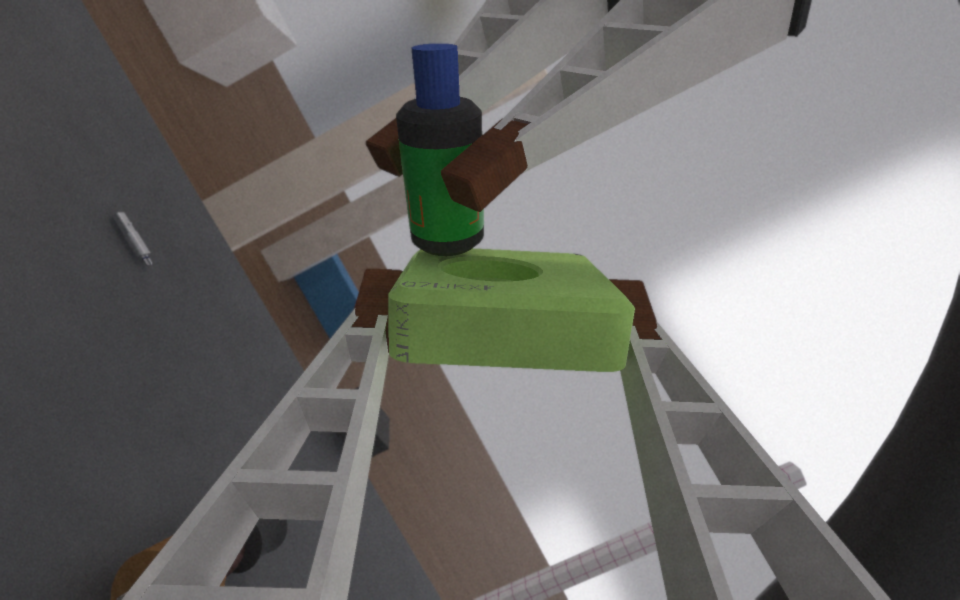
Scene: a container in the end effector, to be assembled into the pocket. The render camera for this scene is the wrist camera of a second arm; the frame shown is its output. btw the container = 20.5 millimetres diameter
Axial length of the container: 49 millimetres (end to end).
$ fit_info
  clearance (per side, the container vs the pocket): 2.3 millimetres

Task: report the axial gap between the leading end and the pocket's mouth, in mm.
3.7
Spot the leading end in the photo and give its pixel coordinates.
[448, 241]
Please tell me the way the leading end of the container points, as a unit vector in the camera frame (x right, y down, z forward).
[0.02, 0.81, 0.59]
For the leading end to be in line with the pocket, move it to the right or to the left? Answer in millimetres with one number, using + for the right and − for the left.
11.8
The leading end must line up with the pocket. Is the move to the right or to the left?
Right
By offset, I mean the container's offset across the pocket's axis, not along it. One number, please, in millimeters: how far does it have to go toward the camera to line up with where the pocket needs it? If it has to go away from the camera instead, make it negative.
+13.8 mm
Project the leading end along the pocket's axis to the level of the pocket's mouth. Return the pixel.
[447, 254]
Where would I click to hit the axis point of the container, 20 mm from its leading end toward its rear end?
[443, 172]
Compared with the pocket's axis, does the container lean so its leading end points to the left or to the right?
Right
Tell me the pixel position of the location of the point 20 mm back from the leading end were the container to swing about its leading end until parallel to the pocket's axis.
[450, 168]
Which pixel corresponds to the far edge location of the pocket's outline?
[488, 257]
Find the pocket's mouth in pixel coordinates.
[490, 267]
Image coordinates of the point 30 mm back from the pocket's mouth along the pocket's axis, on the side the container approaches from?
[498, 145]
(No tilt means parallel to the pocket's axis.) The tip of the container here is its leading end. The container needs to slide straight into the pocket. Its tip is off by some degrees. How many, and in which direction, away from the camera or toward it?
19 degrees, away from the camera.
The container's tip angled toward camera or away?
away
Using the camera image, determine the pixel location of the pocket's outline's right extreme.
[538, 269]
